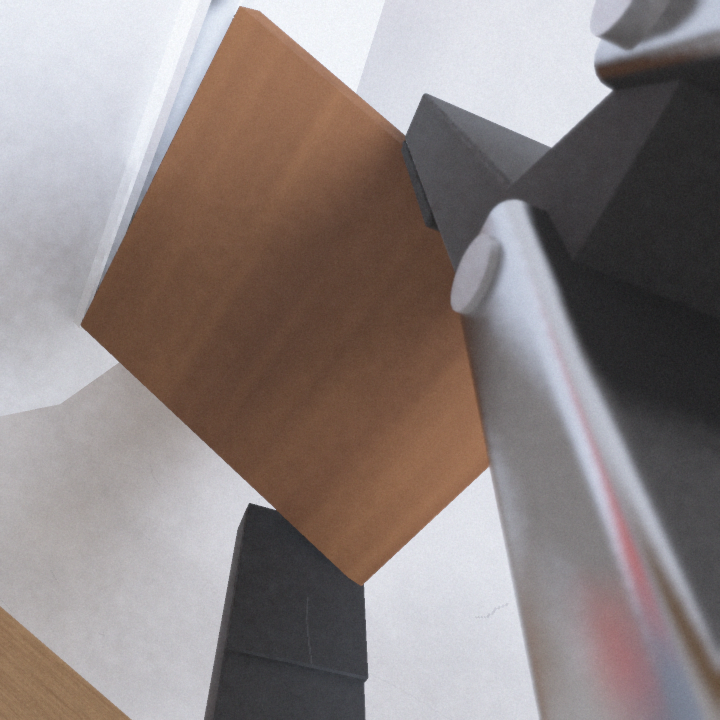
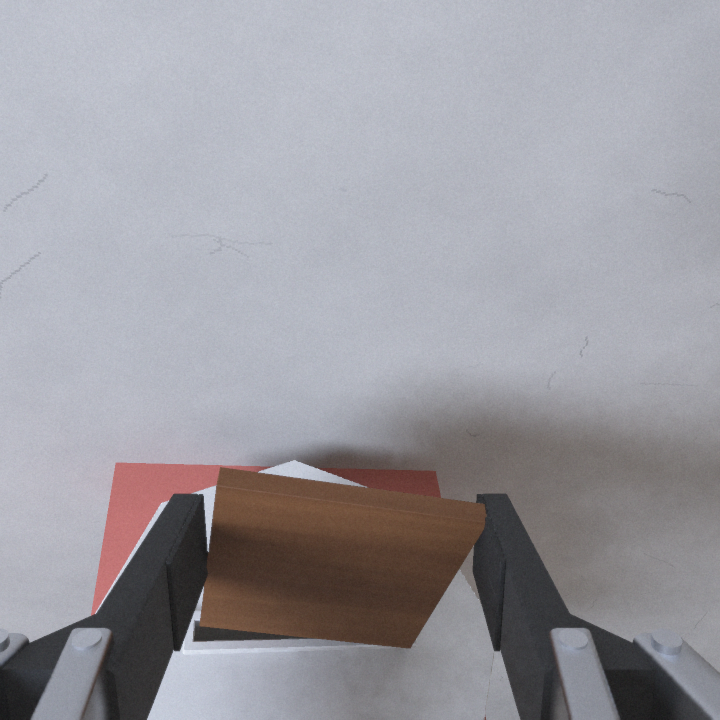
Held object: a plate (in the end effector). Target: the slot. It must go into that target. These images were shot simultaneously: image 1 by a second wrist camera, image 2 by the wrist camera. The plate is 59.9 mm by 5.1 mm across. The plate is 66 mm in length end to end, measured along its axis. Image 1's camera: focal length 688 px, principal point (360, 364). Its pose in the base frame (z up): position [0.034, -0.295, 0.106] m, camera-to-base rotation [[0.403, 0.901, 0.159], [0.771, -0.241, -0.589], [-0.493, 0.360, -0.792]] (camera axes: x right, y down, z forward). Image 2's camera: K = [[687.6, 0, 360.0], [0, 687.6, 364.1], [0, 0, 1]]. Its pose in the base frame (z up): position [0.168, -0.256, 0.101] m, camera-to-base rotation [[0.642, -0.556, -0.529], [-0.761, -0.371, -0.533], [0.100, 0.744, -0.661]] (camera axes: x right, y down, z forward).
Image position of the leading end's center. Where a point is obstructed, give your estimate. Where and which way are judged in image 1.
(158, 185)
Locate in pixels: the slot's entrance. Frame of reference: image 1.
(160, 176)
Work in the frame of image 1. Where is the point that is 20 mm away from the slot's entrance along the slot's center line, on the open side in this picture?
(250, 260)
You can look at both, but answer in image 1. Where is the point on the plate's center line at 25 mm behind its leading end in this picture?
(275, 291)
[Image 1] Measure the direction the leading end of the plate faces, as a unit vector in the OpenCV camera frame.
[-0.74, -0.67, 0.09]
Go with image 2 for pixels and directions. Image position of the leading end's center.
(307, 629)
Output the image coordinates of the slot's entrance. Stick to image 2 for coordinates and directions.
(303, 627)
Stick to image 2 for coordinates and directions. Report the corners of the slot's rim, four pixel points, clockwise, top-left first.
(195, 620), (404, 615), (407, 635), (193, 640)
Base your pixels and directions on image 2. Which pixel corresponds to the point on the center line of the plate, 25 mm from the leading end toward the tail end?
(323, 586)
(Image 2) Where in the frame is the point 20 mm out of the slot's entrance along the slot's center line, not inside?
(314, 598)
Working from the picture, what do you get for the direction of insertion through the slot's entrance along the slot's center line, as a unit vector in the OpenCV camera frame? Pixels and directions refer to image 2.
[-0.20, 0.67, 0.72]
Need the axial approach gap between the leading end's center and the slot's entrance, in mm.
1
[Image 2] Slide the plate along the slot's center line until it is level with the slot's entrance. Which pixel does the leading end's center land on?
(307, 630)
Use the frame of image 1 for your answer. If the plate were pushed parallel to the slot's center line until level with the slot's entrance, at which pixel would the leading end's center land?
(155, 182)
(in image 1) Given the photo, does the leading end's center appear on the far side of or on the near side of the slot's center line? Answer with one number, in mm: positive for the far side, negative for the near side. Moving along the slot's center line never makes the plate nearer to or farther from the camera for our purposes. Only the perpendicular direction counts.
0
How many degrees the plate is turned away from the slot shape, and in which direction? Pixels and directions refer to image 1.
7° clockwise
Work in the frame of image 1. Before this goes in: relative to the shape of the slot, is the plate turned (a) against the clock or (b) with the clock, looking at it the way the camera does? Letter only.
b
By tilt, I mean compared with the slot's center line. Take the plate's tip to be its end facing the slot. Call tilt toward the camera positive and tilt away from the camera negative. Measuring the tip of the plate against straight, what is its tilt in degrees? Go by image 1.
+3°
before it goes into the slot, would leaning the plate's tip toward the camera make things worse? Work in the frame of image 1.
yes
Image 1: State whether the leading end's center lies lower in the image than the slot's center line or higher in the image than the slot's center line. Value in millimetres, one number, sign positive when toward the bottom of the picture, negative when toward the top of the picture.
+1
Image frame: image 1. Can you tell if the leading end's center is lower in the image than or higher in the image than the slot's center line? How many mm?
1 mm lower
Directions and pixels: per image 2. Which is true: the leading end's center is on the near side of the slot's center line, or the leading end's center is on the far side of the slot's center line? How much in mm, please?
0 mm
